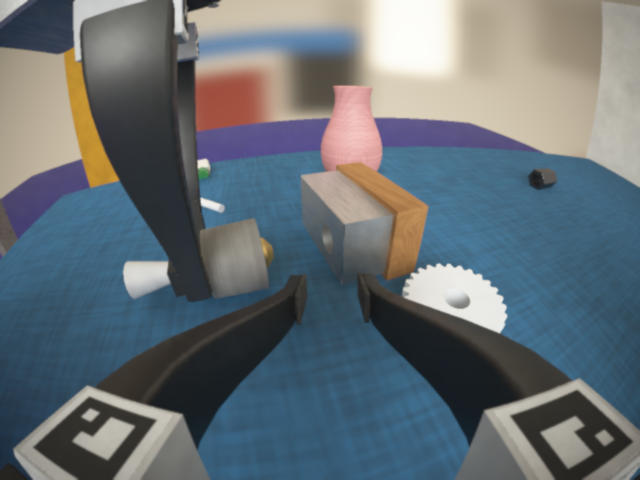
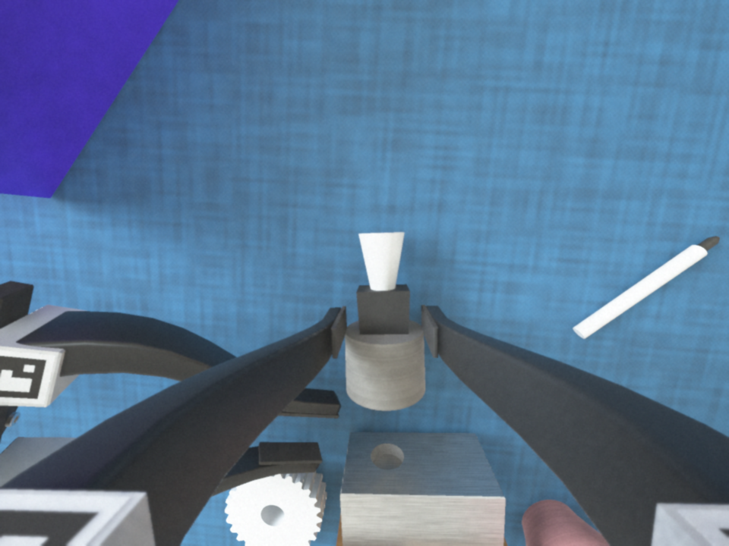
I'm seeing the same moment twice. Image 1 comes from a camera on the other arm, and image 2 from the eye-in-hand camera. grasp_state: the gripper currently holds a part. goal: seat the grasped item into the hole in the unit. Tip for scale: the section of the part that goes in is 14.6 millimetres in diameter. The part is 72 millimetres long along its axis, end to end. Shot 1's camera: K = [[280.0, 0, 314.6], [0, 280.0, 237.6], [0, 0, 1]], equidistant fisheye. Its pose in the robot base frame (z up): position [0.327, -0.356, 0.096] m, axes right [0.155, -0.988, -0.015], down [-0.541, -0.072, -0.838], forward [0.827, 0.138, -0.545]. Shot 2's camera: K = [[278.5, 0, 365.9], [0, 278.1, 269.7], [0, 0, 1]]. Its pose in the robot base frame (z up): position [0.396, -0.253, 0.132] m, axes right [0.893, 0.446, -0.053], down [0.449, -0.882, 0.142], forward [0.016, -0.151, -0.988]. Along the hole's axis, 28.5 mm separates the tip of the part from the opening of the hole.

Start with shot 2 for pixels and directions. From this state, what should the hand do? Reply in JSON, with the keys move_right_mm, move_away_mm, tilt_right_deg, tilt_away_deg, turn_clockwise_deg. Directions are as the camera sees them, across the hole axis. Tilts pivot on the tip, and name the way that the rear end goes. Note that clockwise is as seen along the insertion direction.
{"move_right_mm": 0.0, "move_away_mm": -0.1, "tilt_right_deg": 0, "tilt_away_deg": 0, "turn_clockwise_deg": 0}

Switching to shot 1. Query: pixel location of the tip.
[272, 251]

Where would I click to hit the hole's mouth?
[327, 239]

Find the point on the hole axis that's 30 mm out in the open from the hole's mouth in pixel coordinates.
[269, 251]

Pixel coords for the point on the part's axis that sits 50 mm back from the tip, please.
[171, 271]

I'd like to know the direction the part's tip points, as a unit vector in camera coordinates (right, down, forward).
[0.94, -0.19, 0.27]

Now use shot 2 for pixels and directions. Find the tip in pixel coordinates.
[385, 397]

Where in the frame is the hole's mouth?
[387, 455]

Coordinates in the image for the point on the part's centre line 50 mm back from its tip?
[382, 286]

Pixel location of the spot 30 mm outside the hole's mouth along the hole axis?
[385, 394]

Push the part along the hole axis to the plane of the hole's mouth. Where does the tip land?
[387, 455]

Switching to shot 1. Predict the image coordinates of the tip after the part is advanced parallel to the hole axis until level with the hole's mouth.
[327, 239]
